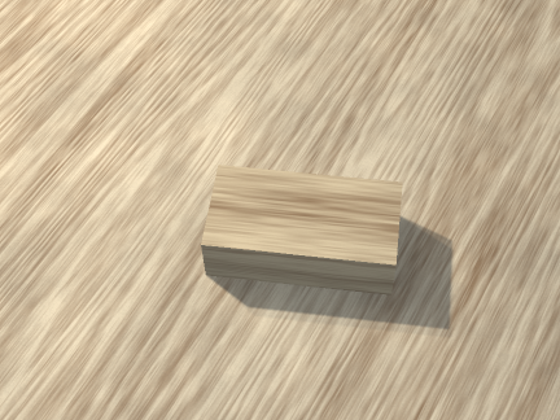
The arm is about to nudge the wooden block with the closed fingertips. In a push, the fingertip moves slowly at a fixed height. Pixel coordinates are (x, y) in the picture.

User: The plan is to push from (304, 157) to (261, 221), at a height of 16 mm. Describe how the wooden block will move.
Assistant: It slides, and turns counterclockwise by about 40° (seen from above).
